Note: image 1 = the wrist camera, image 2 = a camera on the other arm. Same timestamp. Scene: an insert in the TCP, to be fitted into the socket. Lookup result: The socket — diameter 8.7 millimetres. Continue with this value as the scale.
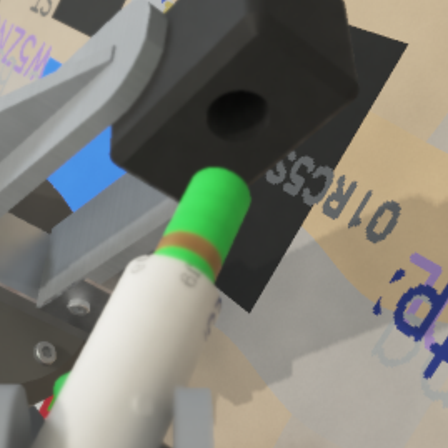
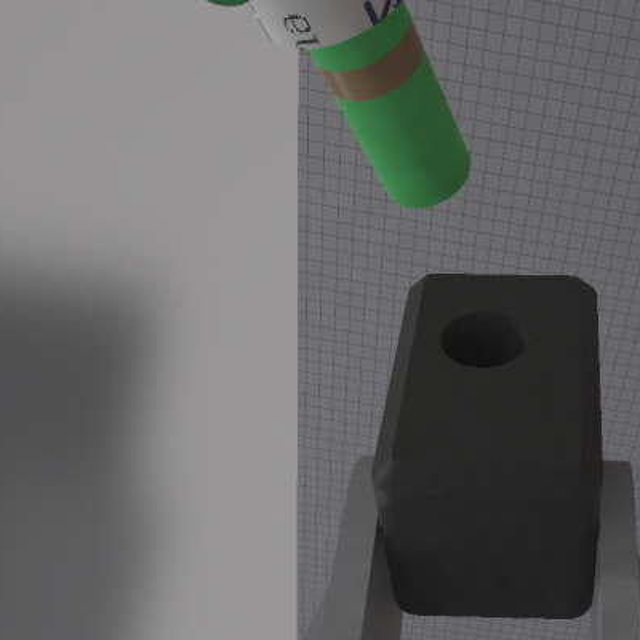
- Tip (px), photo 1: [221, 191]
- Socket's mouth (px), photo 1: [238, 116]
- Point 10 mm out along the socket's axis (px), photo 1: [241, 168]
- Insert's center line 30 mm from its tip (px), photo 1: [129, 381]
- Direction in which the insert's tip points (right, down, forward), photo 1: [0.37, -0.78, 0.50]
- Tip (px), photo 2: [429, 176]
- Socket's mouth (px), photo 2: [484, 339]
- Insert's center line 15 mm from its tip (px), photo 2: [352, 18]
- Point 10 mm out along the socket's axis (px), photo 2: [479, 251]
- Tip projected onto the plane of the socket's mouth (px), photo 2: [444, 335]
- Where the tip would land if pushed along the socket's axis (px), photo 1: [218, 99]
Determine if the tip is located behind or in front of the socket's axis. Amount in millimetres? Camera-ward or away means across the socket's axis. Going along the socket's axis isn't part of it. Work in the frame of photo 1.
In front, 3.1 mm
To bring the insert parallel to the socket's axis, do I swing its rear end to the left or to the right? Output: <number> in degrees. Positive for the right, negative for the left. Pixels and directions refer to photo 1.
21
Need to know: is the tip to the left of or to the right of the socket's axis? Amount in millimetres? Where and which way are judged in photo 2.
Left, 3.9 mm
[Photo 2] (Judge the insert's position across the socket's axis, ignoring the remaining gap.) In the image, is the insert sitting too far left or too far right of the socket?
Left
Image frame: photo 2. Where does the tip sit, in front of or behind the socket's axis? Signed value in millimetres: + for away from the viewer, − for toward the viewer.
0.9
